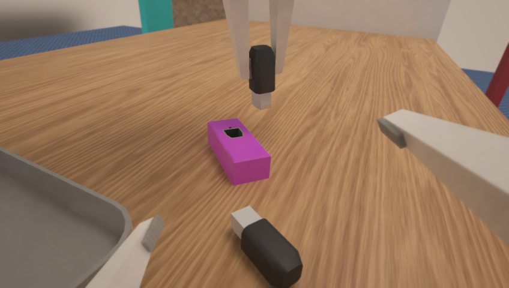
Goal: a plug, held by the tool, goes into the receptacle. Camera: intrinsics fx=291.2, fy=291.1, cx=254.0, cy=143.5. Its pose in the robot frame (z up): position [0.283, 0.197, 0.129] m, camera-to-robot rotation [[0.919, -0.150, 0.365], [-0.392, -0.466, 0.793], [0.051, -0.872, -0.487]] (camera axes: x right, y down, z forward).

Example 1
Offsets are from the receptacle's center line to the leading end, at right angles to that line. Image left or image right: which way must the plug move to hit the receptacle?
Image left

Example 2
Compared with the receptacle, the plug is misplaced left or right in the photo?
Right

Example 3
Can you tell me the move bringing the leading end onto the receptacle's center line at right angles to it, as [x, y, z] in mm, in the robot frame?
[-22.7, 2.7, 0.0]

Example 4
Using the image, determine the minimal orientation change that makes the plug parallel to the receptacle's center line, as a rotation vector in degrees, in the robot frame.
[0, 6, 0]

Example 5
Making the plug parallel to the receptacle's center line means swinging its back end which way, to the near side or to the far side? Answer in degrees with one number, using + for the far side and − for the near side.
2

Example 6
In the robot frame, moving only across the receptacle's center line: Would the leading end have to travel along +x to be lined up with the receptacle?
no

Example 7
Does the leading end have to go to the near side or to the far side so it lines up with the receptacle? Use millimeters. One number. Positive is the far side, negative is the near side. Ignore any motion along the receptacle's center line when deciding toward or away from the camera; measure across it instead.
-6

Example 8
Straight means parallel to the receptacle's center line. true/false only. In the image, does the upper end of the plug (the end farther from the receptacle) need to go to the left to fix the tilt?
false

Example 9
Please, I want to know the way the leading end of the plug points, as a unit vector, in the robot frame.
[0.10, 0.00, -1.00]

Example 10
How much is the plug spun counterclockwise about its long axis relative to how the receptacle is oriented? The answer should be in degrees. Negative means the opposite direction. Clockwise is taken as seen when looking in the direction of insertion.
0
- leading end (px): (262, 105)
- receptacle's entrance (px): (234, 133)
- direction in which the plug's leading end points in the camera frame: [0.04, 0.85, 0.52]

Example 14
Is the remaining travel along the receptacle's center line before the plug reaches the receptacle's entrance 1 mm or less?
no
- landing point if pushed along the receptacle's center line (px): (260, 130)
